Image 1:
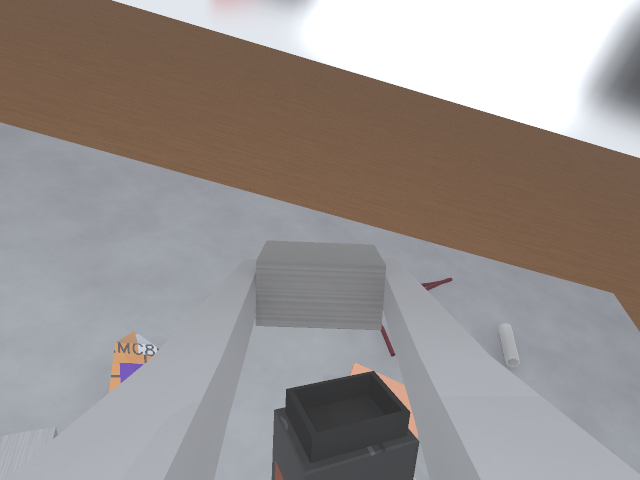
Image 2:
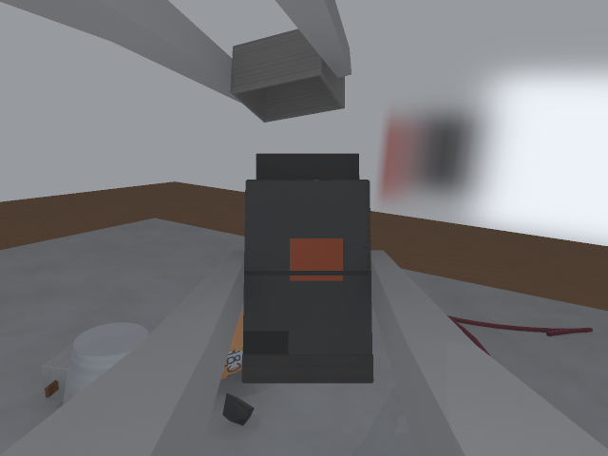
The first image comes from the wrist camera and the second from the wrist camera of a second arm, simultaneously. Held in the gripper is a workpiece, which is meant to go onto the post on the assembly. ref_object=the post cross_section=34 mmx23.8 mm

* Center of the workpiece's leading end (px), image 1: (318, 311)
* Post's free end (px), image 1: (346, 400)
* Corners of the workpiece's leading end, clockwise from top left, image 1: (265, 295), (370, 299), (381, 330), (255, 326)
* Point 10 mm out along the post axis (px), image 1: (349, 374)
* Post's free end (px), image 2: (307, 162)
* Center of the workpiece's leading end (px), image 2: (289, 101)
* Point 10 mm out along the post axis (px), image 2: (307, 135)
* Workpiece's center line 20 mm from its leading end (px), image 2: (290, 55)
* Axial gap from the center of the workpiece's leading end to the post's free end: 28 mm
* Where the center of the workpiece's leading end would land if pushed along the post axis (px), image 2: (288, 170)
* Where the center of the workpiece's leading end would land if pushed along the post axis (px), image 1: (313, 384)
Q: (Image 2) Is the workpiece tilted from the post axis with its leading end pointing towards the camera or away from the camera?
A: Towards
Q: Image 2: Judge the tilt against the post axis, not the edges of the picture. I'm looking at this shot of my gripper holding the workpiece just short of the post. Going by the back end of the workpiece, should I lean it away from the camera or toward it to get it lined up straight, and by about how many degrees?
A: Toward the camera, 5°
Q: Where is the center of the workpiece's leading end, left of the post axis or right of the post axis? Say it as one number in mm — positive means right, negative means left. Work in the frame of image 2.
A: -7
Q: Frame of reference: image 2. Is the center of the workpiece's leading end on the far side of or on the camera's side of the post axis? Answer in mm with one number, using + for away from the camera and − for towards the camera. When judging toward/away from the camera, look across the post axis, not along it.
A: 12
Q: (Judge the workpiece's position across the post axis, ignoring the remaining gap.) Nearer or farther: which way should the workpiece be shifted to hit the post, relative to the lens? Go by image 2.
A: Nearer
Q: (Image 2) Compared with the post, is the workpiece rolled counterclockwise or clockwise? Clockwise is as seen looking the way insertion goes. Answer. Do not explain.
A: Clockwise
